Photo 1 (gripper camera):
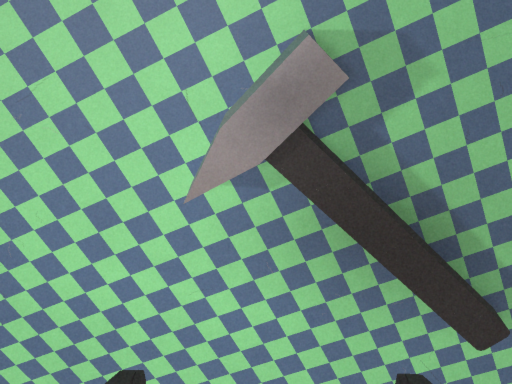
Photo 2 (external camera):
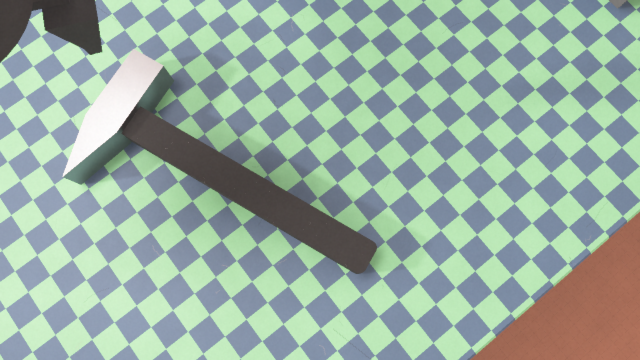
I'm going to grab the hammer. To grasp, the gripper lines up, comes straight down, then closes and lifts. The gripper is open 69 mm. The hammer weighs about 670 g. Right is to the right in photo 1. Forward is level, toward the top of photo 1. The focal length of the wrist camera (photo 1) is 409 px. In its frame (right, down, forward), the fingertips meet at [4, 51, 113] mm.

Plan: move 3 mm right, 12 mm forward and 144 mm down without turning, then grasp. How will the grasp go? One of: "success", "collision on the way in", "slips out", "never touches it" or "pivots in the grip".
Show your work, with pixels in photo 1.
Open fingertips: [215, 151] and [334, 151]
Their height above the table: 16 mm
Way in: a finger hits the hammer at [209, 163].
Answer: collision on the way in
